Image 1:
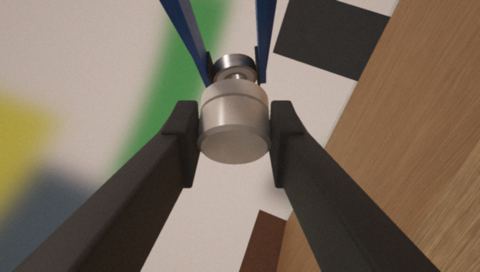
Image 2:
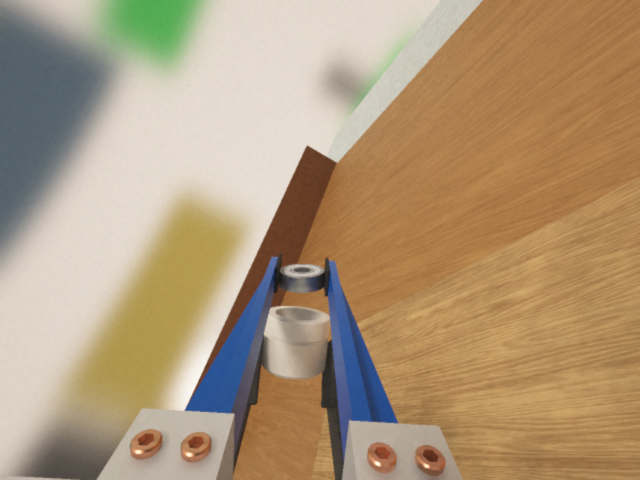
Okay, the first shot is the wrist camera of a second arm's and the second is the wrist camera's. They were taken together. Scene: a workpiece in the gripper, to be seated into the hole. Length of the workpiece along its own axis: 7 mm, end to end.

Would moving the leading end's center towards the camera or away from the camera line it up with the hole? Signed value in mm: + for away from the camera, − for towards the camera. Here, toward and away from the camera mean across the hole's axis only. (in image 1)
0.0
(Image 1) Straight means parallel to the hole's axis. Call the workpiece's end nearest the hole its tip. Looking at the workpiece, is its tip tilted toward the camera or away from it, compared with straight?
away
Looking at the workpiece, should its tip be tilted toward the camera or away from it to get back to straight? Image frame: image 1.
toward
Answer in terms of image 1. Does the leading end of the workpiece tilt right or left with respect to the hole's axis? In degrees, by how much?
7.2° right
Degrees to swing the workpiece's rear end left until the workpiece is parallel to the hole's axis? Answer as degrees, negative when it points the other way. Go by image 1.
-7.2
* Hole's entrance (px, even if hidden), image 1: (234, 101)
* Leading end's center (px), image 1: (235, 79)
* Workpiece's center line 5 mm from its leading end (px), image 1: (234, 71)
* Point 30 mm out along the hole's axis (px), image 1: (235, 55)
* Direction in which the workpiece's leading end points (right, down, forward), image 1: [0.12, 0.91, -0.41]
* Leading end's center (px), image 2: (302, 284)
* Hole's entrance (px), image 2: (298, 313)
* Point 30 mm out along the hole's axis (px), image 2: (305, 247)
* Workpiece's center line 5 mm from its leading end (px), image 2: (302, 274)
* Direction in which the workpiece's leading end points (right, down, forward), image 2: [-0.01, 0.98, 0.18]
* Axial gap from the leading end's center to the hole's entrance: 13.2 mm
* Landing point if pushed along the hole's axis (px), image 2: (298, 313)
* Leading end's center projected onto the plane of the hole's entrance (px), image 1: (235, 101)
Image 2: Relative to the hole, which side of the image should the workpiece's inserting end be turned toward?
Left
